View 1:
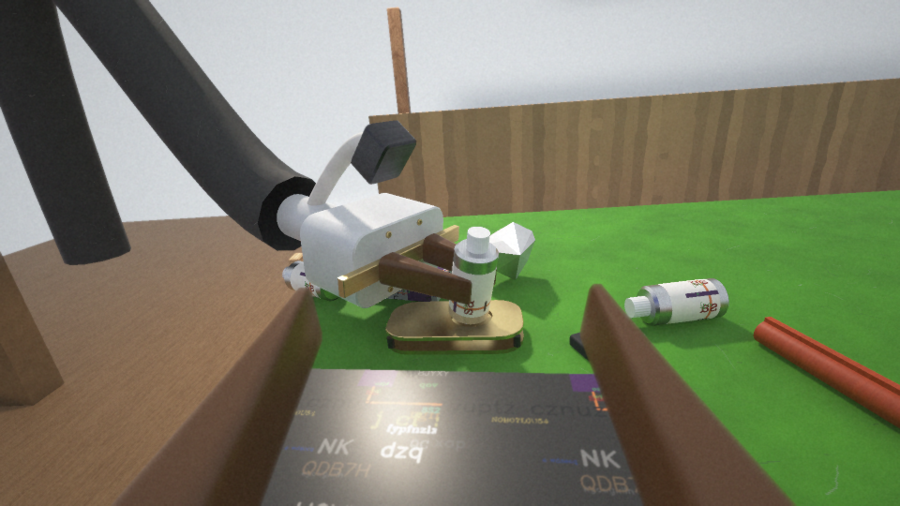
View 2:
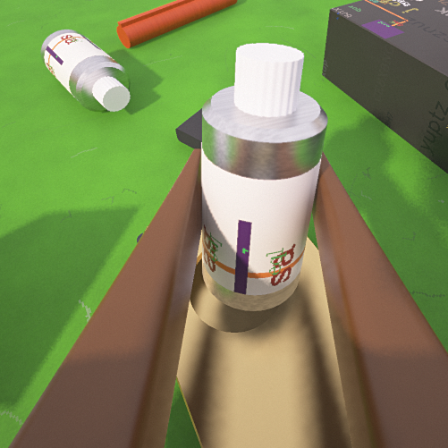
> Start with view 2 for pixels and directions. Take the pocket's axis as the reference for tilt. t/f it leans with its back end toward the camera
false

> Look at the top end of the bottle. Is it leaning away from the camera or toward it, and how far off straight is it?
Away from the camera, 14 degrees

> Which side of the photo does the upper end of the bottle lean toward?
The right.

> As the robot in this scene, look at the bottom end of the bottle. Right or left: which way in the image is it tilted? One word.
left

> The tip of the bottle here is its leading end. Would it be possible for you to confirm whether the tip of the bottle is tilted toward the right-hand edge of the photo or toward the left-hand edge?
It is tilted toward the left-hand edge.

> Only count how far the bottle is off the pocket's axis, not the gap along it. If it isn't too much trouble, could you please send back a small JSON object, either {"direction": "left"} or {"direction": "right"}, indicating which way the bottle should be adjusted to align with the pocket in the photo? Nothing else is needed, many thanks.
{"direction": "left"}

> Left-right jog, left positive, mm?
4.5 mm

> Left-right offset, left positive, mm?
-4.5 mm
